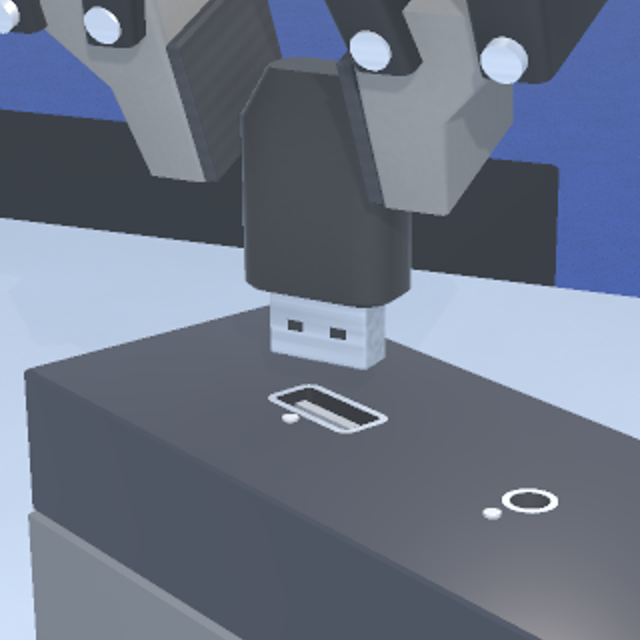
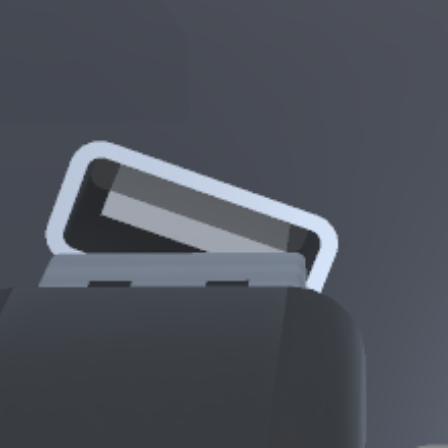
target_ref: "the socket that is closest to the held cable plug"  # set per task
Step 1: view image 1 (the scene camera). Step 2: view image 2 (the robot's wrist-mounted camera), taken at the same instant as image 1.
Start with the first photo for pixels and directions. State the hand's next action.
Twist the held cable plug 21° clockwise, as seen from its back end. Then guide it straight in.
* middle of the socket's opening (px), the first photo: (327, 408)
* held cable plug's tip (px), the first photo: (327, 355)
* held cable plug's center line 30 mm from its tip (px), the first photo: (326, 117)
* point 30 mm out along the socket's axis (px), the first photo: (325, 174)
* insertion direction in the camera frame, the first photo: [0.01, 0.94, 0.34]
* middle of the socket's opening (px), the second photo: (192, 239)
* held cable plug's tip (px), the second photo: (179, 297)
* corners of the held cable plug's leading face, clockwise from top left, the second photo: (50, 251), (305, 250), (307, 341), (54, 343)
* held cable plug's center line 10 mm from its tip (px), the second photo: (152, 395)
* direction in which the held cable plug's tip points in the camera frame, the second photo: [-0.01, -0.20, 0.98]
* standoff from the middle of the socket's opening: 7.1 mm
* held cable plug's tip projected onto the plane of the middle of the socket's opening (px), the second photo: (195, 240)
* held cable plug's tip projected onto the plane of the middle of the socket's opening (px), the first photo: (328, 408)
